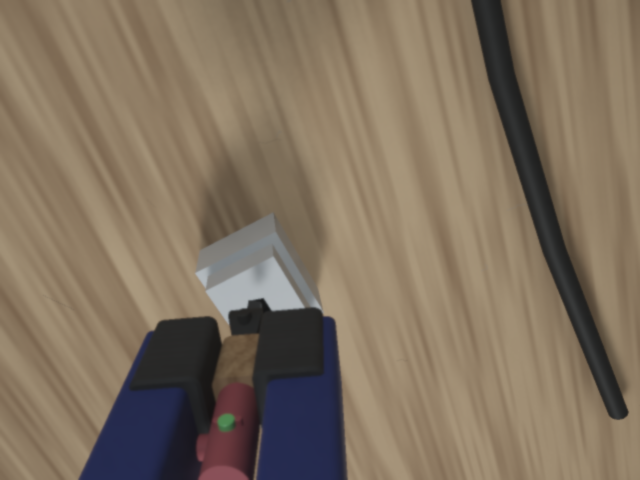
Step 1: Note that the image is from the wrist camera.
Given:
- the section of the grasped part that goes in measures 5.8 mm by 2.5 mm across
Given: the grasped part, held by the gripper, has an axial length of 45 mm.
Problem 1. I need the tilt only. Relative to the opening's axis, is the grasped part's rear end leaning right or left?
left

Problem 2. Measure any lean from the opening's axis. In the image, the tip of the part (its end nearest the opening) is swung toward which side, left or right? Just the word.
right

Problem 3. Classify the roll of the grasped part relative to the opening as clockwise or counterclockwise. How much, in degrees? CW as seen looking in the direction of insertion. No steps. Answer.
21.1° clockwise

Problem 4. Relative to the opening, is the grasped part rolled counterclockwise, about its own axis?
no

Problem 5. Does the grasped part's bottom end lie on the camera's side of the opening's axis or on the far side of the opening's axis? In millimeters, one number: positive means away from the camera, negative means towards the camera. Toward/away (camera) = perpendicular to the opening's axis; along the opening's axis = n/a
-2.6

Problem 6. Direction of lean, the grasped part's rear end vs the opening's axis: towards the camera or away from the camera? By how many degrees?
2.6° away

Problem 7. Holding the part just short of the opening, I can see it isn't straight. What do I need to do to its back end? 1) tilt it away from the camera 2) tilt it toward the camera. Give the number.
2
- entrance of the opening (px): (262, 309)
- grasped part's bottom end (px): (256, 310)
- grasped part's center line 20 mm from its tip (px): (245, 372)
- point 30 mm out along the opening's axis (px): (266, 398)
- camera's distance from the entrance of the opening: 12.3 cm
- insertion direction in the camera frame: [-0.12, -0.40, 0.91]
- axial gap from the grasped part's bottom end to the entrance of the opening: 4.9 mm
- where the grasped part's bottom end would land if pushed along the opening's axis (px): (256, 299)
